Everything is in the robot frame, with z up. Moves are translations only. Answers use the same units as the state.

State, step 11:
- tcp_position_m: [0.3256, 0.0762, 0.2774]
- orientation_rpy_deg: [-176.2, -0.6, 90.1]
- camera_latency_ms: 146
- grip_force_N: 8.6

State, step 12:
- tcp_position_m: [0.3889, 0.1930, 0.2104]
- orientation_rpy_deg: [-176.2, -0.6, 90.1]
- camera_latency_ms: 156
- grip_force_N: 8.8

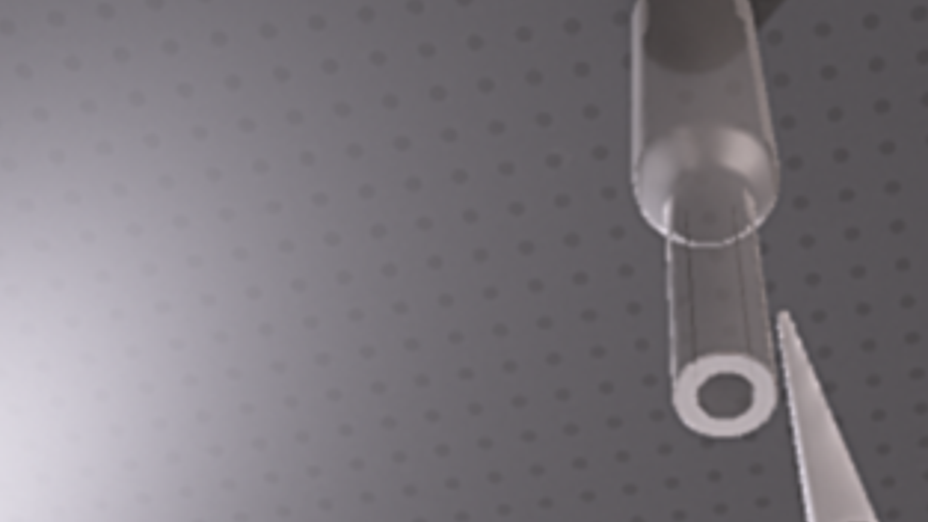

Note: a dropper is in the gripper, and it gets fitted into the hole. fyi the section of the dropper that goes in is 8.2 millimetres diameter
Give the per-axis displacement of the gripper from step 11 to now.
[0.0633, 0.1168, -0.0670]
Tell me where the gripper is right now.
[0.3889, 0.1930, 0.2104]
